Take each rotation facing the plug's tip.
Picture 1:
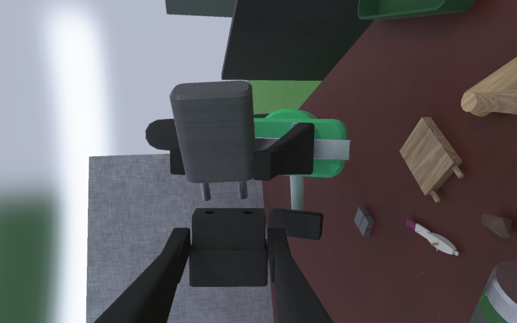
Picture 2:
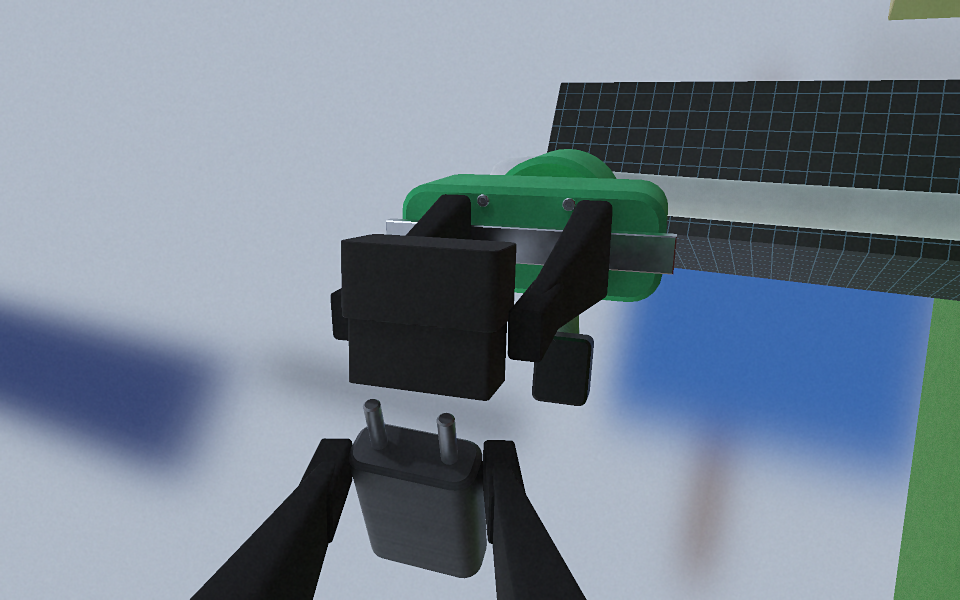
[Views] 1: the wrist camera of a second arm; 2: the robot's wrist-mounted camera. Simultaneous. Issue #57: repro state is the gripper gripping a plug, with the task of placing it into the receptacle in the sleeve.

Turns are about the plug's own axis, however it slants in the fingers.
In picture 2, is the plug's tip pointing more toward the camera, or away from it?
Toward
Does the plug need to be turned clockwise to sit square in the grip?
No
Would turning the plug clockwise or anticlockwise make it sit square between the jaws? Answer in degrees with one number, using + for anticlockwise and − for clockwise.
17
